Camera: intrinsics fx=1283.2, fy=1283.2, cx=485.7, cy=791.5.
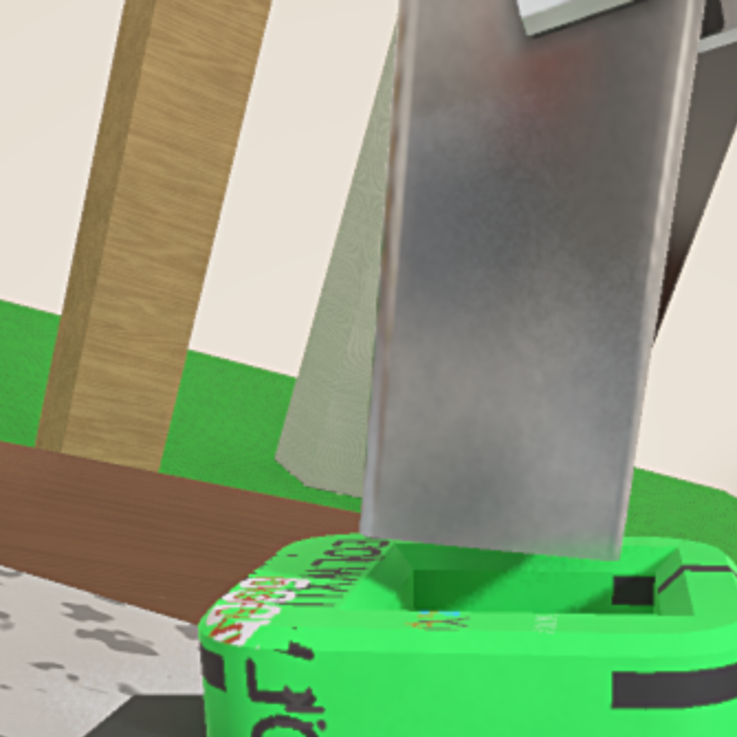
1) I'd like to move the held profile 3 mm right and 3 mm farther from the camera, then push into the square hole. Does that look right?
Not yet. That move goes the wrong way. Tilt the held profile's rear end 7 deg left, pivoting on its tip. Roll it 9 deg clockwise, as seen from its rear end. Move the held profile 3 mm right and 3 mm closer to the camera. Then push it straight in.
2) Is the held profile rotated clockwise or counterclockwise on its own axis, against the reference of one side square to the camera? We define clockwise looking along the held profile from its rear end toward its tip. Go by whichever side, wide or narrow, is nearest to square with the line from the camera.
Counterclockwise
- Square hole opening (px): [525, 574]
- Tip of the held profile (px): [484, 523]
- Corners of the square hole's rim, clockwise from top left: [412, 547], [656, 550], [665, 608], [369, 603]
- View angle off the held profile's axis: 79 deg
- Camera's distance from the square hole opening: 10.5 cm
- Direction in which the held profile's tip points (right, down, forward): [-0.11, 0.92, 0.38]
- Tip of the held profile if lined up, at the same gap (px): [525, 530]
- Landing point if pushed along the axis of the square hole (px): [485, 566]
